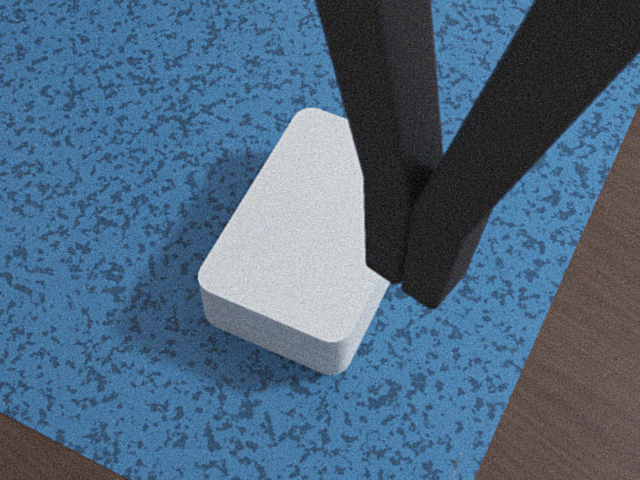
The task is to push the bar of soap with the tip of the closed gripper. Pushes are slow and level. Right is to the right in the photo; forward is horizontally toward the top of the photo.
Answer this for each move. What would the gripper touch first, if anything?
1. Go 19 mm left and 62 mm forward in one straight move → Nothing
